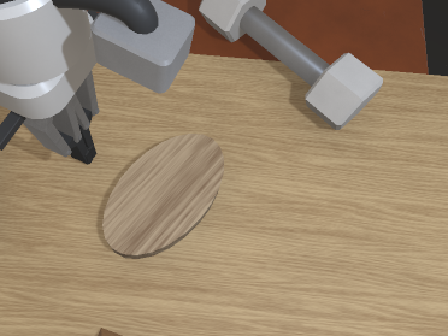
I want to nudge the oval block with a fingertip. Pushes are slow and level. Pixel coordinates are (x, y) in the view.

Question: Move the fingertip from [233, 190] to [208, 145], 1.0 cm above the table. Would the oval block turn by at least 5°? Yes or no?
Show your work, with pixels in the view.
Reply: In the view, it goes mostly up.
The center of mass is at [165, 193].
The push's line passes right of the center of mass.
Pushing up, right of the center of mass, turns it counterclockwise.
Answer: Yes
